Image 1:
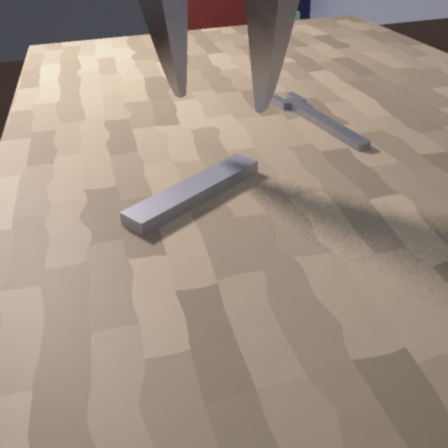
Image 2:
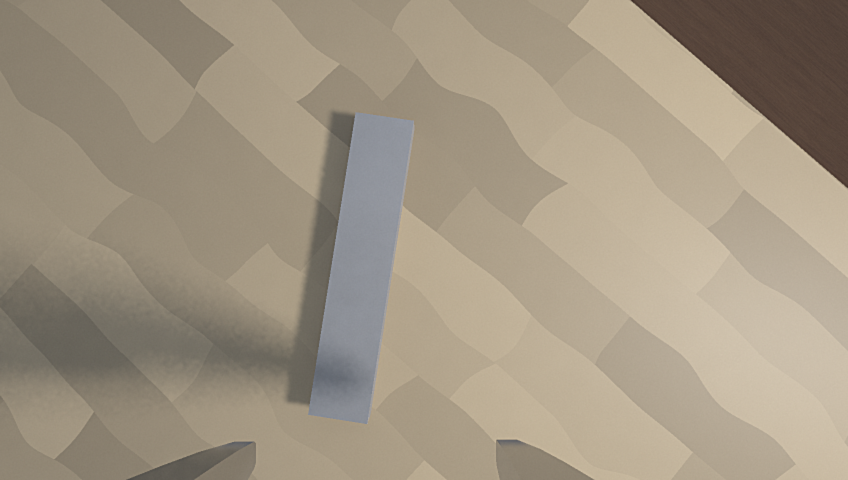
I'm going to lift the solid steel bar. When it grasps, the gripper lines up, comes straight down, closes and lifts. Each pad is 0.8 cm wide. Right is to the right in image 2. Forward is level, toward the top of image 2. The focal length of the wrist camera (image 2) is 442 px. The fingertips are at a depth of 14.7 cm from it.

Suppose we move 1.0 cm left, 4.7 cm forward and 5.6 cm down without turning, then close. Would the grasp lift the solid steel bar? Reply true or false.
true

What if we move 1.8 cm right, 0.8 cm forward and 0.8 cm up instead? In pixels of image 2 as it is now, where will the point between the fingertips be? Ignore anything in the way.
(429, 437)

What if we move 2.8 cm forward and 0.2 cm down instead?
(376, 367)

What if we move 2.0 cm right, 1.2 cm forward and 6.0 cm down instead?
(433, 368)
